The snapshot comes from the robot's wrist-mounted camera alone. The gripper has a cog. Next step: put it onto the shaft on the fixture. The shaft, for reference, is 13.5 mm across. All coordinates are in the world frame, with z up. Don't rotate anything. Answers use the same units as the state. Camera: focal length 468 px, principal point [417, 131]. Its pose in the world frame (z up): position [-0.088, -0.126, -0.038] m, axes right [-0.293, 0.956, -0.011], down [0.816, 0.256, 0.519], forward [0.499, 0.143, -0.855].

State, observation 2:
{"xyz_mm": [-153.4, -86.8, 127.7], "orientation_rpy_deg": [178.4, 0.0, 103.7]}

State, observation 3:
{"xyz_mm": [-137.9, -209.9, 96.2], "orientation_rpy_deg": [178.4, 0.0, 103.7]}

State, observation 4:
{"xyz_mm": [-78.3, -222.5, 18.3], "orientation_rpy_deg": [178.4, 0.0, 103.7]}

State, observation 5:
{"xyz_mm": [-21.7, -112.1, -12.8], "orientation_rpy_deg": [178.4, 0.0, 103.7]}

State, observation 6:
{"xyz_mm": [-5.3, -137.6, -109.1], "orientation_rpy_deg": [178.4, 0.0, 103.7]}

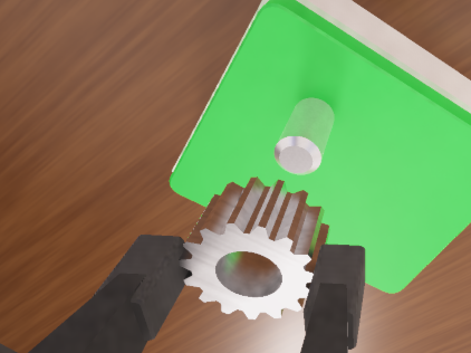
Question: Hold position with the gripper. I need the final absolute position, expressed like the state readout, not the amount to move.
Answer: [-5.3, -137.6, -109.1]
